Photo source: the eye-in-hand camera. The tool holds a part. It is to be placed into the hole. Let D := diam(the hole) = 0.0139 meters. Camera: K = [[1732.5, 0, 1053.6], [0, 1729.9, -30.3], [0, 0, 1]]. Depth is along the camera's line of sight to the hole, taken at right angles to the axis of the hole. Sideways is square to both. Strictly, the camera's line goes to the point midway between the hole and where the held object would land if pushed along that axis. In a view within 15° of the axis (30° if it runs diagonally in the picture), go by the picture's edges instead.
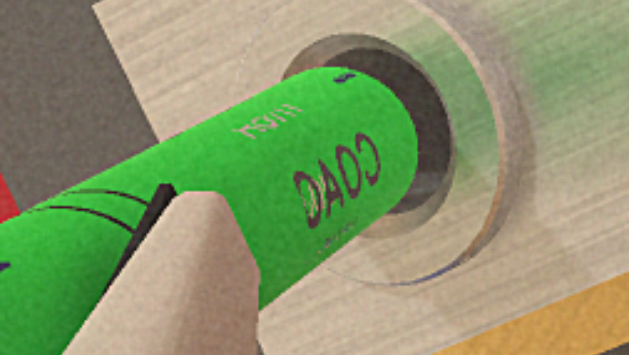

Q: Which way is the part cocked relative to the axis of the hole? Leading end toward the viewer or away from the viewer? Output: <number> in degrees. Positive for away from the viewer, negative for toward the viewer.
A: 14.6
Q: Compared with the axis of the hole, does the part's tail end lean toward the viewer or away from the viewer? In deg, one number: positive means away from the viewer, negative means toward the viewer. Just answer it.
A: -14.6
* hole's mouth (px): [363, 137]
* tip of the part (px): [336, 147]
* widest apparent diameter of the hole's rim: 174 px
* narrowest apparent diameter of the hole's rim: 142 px
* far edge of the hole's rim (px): [298, 163]
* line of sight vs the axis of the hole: 40.1 degrees
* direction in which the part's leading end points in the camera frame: [0.00, -0.16, 0.99]
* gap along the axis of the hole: 3.4 mm
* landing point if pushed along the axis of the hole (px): [363, 135]
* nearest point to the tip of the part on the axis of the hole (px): [335, 148]
